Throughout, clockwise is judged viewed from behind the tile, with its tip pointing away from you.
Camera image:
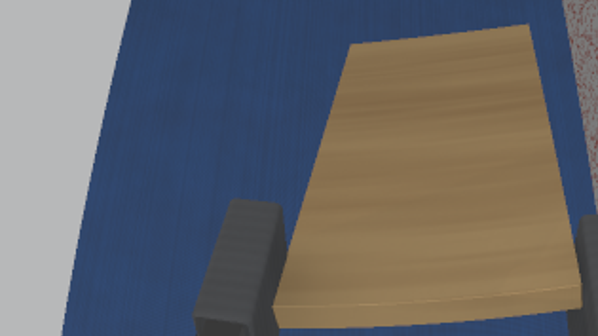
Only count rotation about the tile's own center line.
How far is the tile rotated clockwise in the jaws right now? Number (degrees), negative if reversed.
-9.5
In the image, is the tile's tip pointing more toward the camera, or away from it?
away
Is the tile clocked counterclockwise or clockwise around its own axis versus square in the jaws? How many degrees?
counterclockwise, 9.5°
